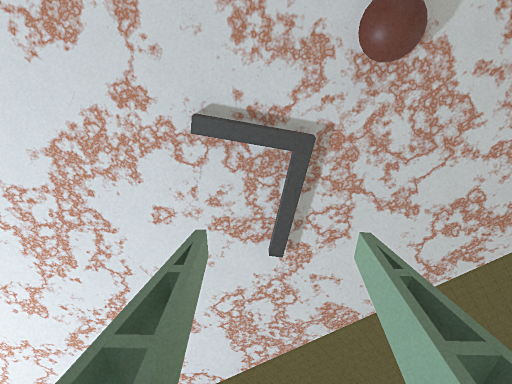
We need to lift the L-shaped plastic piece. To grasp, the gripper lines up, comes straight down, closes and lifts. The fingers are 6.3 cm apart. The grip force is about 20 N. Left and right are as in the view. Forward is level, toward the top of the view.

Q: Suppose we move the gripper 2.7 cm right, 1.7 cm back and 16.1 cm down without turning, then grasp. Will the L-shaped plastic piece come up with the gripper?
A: Yes

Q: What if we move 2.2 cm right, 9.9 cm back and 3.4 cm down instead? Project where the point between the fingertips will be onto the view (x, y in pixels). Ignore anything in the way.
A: (303, 327)

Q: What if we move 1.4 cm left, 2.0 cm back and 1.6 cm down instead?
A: (250, 256)

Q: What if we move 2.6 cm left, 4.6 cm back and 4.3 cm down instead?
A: (234, 259)
